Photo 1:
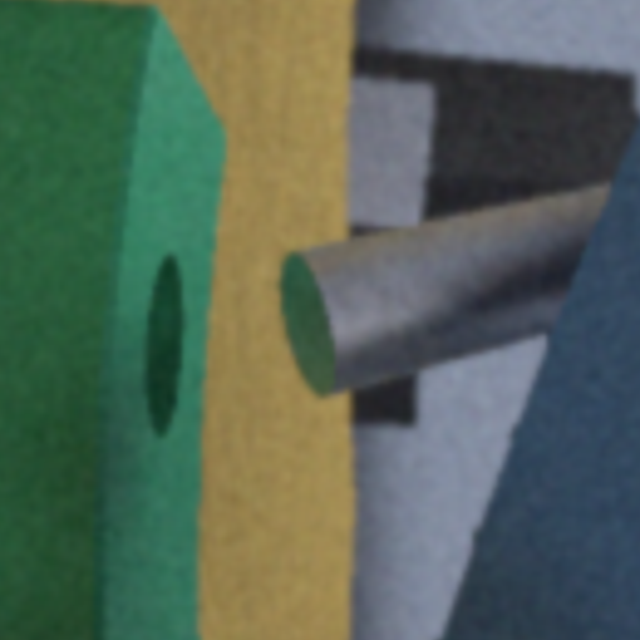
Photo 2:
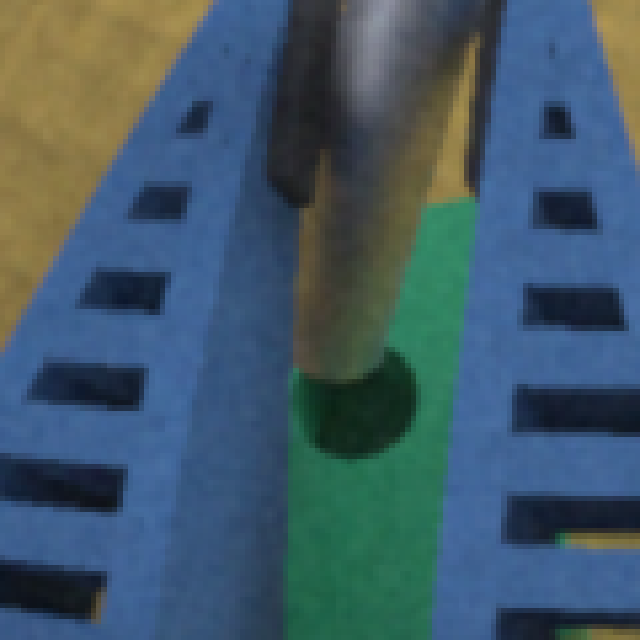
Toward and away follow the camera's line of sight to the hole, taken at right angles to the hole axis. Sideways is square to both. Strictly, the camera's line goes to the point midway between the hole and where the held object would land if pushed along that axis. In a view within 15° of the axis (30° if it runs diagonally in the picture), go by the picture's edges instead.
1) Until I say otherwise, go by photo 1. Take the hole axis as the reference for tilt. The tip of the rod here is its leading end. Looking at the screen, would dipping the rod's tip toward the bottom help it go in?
No

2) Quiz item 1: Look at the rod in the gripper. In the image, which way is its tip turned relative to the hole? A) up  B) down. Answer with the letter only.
B

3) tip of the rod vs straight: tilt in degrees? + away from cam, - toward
-26°

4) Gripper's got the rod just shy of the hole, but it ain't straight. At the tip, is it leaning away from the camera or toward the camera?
Toward

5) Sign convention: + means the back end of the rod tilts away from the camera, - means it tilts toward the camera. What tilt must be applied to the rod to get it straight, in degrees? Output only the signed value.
-26

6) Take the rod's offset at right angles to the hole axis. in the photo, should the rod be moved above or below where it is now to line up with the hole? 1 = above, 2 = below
2
